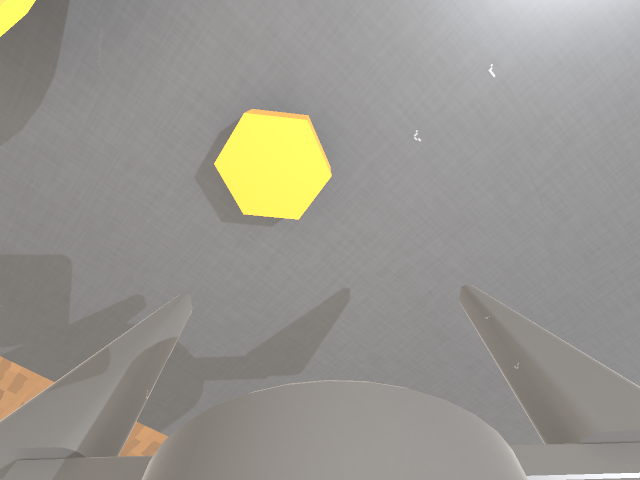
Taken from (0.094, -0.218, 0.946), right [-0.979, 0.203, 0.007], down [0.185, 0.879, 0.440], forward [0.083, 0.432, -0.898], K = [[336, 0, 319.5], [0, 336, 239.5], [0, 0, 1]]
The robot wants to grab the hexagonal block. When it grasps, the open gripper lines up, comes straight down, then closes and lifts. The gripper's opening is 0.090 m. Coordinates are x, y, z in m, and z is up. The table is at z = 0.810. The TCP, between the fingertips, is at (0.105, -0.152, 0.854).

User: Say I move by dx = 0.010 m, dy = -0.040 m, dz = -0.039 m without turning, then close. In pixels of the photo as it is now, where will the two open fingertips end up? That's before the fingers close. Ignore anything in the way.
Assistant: (163, 164) and (392, 156)

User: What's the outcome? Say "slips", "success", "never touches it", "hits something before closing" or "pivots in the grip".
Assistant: success
